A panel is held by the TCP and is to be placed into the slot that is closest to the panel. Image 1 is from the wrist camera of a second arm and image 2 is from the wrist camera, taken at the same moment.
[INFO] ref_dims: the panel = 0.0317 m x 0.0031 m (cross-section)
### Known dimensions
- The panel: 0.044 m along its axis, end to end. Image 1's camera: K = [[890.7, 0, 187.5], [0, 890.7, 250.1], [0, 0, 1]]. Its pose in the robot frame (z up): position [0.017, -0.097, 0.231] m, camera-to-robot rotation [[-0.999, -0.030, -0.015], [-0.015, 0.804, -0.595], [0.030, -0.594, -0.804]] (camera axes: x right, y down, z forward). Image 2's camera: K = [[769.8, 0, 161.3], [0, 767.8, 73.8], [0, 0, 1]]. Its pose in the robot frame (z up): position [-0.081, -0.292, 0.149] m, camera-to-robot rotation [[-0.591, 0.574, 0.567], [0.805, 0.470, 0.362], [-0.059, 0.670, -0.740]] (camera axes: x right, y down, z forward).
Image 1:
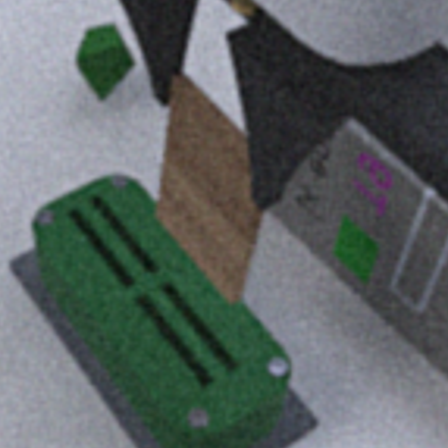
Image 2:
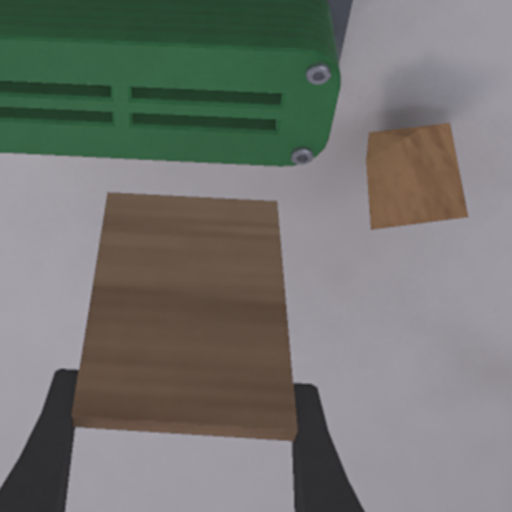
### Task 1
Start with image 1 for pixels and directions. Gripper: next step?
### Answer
Tilt the panel's tail end 4 degrees left and 4 degrees towards the camera, pivoting on its leading end. Shift the panel 2 mm right and 2 mm towards the camera. Then slide it straight in.

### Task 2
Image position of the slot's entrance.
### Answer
(198, 324)

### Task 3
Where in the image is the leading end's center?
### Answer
(197, 256)

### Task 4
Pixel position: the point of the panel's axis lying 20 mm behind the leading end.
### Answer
(207, 200)

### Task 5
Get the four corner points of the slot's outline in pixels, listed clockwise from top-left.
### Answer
(159, 285), (169, 279), (240, 364), (229, 371)

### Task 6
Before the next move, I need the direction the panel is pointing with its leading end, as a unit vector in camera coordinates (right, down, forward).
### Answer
[-0.11, 0.64, 0.76]

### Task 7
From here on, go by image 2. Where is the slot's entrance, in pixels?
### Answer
(206, 97)

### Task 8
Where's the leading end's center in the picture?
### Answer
(191, 201)

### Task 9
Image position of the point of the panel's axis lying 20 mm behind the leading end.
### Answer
(188, 288)

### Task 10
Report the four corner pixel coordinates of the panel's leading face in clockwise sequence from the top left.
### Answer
(107, 191), (277, 200), (275, 211), (107, 202)

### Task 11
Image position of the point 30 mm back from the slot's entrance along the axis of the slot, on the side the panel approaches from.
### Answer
(203, 209)

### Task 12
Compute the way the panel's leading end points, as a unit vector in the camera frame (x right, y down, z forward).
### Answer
[0.06, -0.59, 0.80]

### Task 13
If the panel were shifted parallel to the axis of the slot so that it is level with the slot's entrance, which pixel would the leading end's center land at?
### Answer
(195, 98)

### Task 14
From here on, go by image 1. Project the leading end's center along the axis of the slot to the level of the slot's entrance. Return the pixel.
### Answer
(193, 318)

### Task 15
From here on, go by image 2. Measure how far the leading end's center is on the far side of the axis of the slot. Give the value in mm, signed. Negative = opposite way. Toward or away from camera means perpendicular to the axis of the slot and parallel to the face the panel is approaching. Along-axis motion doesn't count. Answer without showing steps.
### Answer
0

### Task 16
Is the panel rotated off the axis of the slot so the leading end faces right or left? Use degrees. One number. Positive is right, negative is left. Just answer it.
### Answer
0
